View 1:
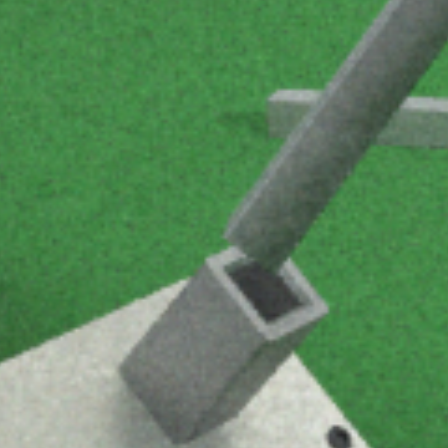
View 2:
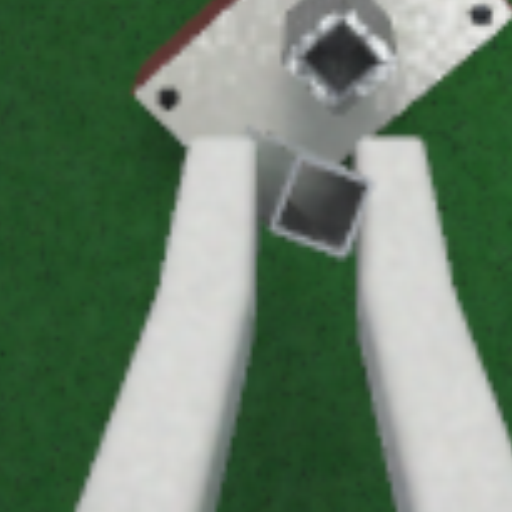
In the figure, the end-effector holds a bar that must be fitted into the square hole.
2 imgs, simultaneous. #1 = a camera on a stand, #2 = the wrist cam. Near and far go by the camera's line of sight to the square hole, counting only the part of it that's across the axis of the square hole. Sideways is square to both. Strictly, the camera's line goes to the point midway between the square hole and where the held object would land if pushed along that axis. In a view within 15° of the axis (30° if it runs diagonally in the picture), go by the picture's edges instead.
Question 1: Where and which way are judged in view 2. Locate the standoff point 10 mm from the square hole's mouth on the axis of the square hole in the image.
(342, 79)
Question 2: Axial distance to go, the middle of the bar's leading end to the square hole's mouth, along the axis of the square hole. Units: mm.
18.2 mm
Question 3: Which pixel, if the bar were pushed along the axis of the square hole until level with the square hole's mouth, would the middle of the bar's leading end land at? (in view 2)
(266, 121)
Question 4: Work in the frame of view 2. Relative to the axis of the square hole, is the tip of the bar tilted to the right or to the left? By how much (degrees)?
left, 7°
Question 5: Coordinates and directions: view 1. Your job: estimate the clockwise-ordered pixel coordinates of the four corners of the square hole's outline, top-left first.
(228, 270), (267, 252), (307, 301), (268, 320)
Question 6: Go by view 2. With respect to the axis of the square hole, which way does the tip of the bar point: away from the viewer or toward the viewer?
away
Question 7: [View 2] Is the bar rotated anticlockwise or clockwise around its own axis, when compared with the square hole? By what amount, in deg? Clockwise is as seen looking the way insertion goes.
anticlockwise, 25°
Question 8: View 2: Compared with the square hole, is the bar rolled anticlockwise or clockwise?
anticlockwise
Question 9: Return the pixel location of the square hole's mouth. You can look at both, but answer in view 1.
(268, 285)
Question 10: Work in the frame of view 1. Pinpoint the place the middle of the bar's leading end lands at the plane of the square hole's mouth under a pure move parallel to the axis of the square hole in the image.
(191, 318)
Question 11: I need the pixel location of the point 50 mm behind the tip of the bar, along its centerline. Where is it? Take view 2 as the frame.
(295, 184)
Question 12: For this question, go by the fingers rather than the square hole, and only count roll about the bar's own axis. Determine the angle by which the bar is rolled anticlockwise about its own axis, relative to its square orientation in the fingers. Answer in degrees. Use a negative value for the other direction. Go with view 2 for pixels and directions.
-21
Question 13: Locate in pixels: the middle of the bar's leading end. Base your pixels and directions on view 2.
(263, 159)
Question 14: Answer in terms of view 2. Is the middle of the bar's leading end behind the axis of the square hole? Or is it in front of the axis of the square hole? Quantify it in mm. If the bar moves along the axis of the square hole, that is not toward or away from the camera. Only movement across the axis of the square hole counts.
behind, 12.9 mm
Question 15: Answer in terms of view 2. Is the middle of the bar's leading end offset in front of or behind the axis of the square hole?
behind
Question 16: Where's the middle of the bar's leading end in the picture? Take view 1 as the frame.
(252, 246)
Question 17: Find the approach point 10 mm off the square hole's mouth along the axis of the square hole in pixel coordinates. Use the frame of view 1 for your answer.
(300, 247)
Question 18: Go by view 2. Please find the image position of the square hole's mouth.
(340, 61)
